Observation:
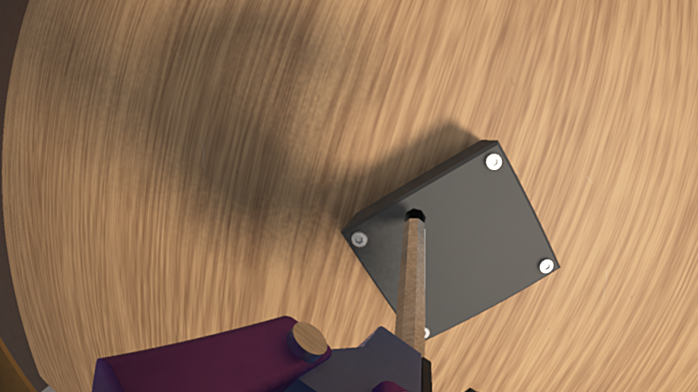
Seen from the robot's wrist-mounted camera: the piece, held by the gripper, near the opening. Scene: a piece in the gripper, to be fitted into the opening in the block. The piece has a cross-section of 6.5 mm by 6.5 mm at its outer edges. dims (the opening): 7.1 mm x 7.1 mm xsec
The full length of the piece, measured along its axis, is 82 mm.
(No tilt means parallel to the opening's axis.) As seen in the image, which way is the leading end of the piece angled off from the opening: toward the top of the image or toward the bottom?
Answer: top
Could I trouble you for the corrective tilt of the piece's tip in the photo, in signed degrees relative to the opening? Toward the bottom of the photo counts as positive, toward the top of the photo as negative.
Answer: +19°
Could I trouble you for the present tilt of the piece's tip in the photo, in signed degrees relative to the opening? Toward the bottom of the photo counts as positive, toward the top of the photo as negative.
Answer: -19°
